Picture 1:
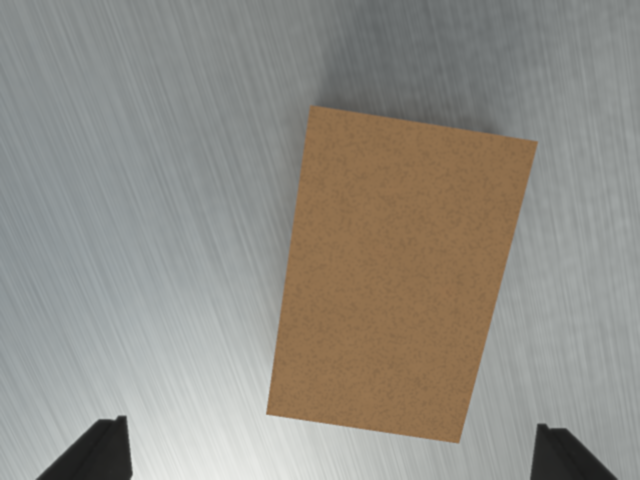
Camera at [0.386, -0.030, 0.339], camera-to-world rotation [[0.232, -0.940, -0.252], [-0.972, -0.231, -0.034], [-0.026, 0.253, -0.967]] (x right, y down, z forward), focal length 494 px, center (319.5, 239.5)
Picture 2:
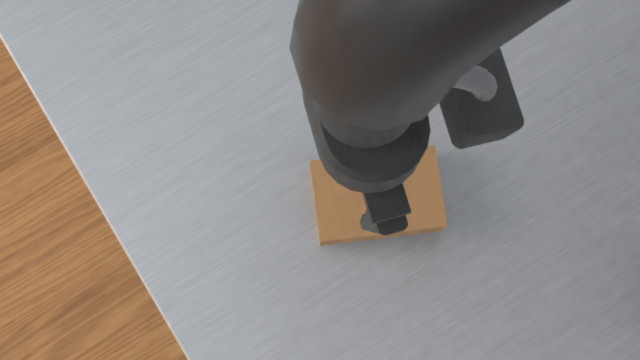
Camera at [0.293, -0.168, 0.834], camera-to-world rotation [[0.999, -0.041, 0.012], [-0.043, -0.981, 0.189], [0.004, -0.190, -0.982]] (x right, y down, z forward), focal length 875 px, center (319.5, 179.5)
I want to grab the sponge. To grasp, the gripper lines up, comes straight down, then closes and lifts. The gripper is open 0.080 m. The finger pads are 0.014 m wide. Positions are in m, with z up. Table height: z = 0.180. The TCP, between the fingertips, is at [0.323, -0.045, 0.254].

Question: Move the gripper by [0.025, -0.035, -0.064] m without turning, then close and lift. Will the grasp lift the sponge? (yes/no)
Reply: no

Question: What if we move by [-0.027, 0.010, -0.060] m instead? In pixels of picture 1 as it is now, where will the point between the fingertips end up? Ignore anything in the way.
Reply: [282, 389]

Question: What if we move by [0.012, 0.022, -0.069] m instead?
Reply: [274, 262]

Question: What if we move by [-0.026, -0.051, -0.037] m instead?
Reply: [481, 475]

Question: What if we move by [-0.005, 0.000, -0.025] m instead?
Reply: [325, 401]

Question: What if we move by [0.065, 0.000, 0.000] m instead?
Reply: [422, 122]

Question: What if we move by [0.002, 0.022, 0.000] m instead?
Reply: [224, 415]

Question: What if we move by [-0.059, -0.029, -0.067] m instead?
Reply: [368, 478]
